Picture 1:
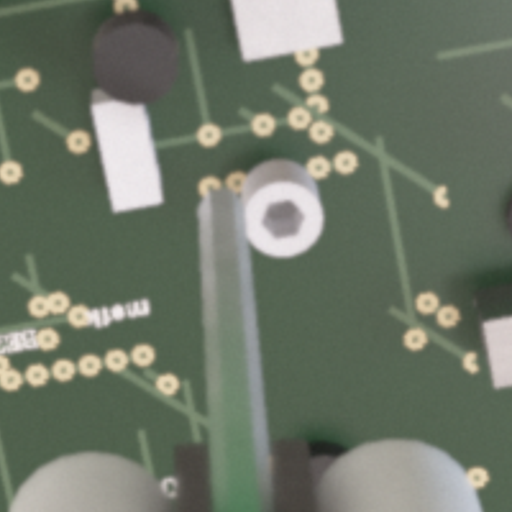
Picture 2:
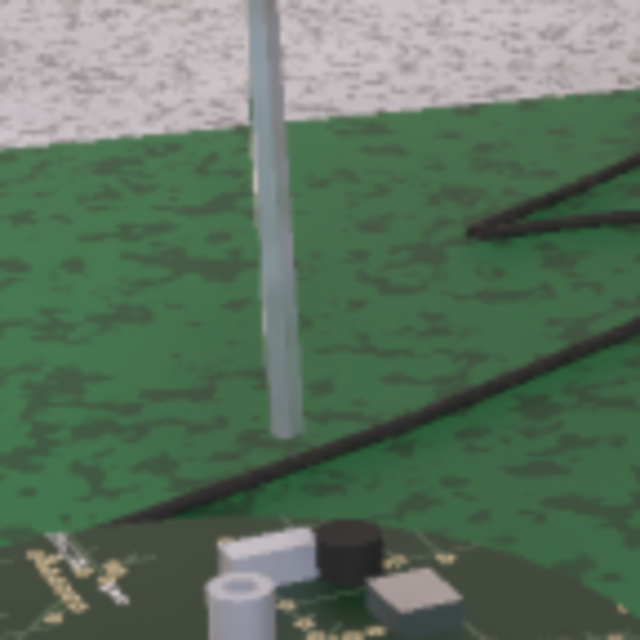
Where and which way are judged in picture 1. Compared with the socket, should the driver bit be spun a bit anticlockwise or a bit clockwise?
anticlockwise
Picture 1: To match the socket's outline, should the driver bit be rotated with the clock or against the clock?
against
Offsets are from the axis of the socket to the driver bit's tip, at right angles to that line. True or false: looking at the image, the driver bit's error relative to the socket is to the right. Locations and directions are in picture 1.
False
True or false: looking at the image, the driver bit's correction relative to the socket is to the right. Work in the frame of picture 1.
True
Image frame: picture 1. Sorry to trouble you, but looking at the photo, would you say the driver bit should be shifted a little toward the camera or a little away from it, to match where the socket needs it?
away
